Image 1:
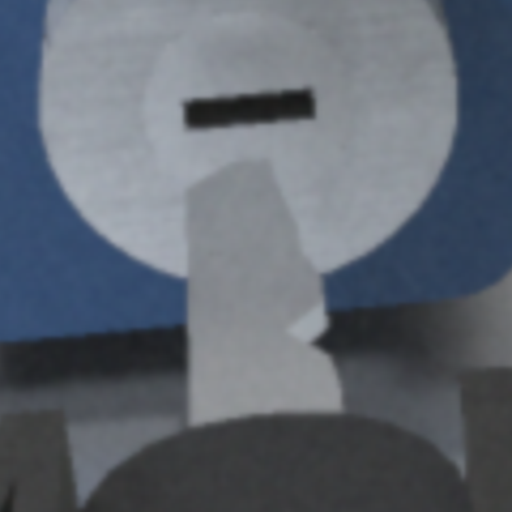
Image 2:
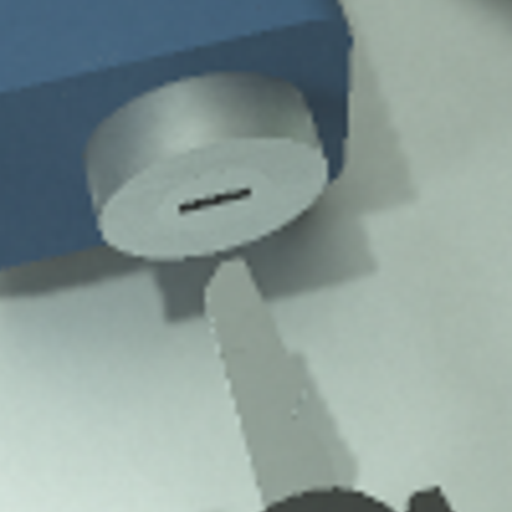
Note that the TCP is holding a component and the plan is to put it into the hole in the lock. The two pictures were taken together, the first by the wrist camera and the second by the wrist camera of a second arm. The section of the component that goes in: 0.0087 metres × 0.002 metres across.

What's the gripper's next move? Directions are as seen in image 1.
It's lined up and straight, so slide it straight in.
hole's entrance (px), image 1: (249, 109)
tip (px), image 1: (251, 173)
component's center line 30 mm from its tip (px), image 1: (268, 434)
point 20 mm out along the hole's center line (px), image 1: (258, 261)
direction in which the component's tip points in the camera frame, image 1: [-0.05, -0.57, 0.82]
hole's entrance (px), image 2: (215, 200)
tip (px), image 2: (232, 263)
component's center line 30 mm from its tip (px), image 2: (300, 496)
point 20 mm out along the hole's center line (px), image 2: (257, 346)
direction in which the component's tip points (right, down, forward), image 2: [-0.28, -0.83, 0.48]
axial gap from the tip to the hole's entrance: 8.8 mm
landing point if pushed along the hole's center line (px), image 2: (214, 200)
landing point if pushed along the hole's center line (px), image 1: (248, 109)
